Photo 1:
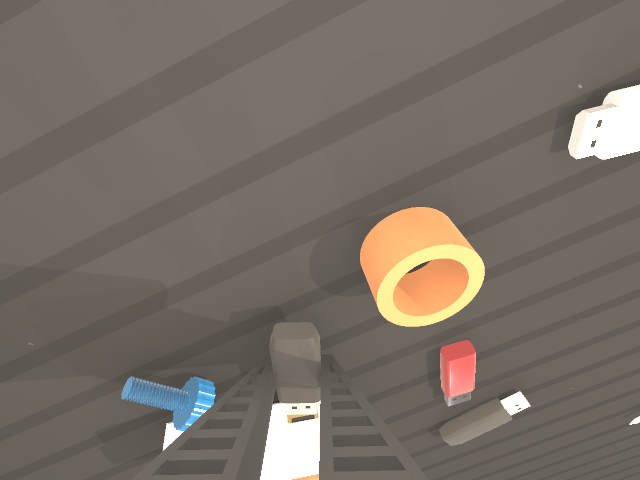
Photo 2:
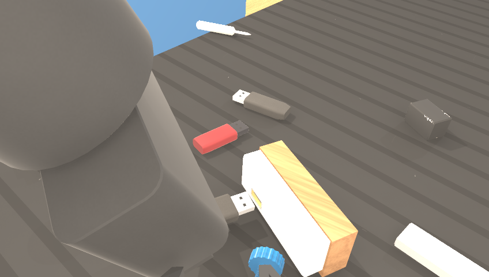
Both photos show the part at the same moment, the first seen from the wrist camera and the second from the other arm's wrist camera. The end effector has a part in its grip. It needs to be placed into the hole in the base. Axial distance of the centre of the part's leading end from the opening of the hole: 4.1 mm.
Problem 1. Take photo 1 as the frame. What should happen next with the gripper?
Roll the part 10° anticlockwise, as seen from its tail end. Then push it straight in.

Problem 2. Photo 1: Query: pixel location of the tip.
[302, 409]

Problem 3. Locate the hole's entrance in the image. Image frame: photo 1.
[302, 414]

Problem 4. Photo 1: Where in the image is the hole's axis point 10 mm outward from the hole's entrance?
[301, 401]

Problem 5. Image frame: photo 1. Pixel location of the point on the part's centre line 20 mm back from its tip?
[299, 381]

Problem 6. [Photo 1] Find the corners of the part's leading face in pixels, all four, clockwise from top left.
[287, 404], [316, 403], [316, 414], [287, 415]

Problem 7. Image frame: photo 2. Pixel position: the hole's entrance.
[256, 198]

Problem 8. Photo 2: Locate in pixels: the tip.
[250, 200]

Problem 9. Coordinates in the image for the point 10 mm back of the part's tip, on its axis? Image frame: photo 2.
[236, 205]

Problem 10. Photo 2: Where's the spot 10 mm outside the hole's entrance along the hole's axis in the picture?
[242, 203]

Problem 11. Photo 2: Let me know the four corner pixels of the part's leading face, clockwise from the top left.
[246, 190], [255, 206], [254, 210], [245, 194]

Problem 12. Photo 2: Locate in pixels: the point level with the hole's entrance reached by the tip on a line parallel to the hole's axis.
[256, 198]

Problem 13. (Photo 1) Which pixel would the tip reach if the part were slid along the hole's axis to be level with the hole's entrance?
[302, 414]
